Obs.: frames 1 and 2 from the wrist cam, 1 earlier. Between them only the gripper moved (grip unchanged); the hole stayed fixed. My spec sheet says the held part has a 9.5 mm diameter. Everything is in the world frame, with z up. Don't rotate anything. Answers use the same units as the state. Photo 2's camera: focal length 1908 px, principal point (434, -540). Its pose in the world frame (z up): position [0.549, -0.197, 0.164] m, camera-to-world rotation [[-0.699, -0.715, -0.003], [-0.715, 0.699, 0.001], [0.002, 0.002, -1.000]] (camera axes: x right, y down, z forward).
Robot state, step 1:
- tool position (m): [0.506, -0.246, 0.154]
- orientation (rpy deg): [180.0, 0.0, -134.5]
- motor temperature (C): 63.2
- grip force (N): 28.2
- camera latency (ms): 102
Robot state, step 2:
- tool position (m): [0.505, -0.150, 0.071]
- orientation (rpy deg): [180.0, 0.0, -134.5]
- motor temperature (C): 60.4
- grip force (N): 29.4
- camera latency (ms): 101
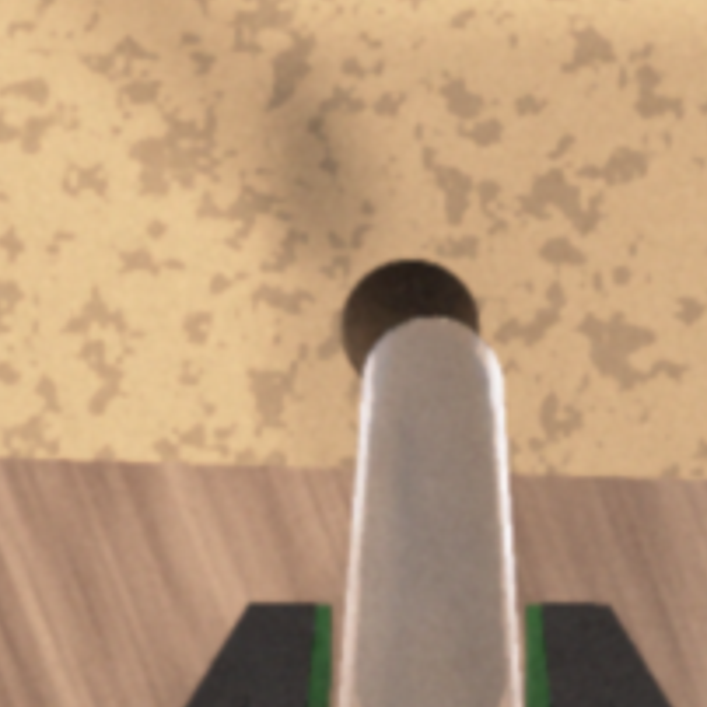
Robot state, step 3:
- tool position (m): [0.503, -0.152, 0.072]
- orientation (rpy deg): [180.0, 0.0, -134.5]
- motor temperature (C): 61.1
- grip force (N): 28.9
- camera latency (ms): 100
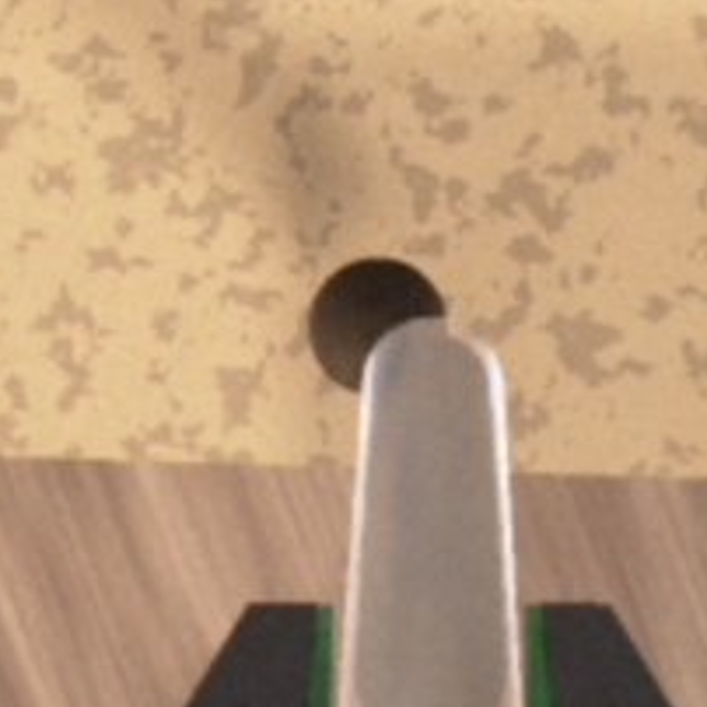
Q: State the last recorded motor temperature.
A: 61.1 C
